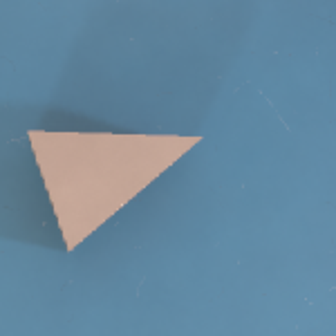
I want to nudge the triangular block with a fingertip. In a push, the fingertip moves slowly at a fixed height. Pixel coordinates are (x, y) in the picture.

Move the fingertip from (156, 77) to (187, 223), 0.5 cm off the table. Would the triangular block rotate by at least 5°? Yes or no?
Yes

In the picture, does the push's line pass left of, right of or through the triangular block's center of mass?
Right of it

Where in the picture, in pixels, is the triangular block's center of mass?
(98, 177)

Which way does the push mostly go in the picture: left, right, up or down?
down
